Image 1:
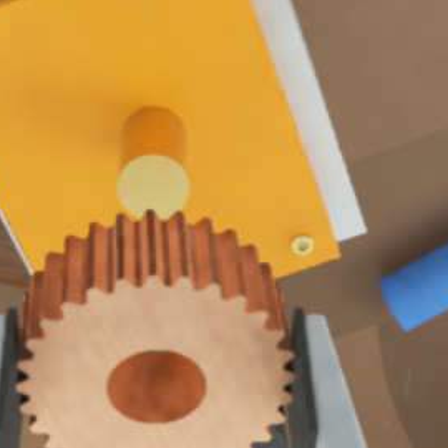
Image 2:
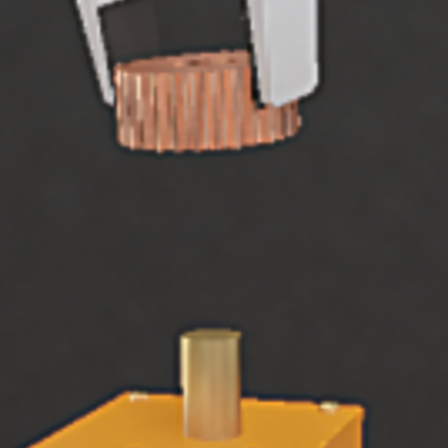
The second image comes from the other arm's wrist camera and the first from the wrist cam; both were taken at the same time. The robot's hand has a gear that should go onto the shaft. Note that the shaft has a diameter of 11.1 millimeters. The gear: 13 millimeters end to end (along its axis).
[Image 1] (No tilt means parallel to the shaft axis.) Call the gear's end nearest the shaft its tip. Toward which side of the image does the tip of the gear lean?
Left

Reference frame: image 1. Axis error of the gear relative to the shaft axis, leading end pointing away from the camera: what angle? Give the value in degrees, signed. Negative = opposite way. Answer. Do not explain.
-6

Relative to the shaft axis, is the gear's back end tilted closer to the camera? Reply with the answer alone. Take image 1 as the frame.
no
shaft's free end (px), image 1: (153, 188)
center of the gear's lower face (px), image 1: (153, 318)
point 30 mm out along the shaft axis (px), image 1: (153, 288)
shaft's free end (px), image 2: (211, 335)
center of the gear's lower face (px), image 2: (209, 135)
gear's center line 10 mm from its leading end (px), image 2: (205, 79)
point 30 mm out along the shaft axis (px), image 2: (209, 175)
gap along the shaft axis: 37 mm
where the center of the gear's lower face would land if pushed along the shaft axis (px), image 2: (212, 335)
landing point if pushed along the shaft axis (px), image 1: (153, 187)
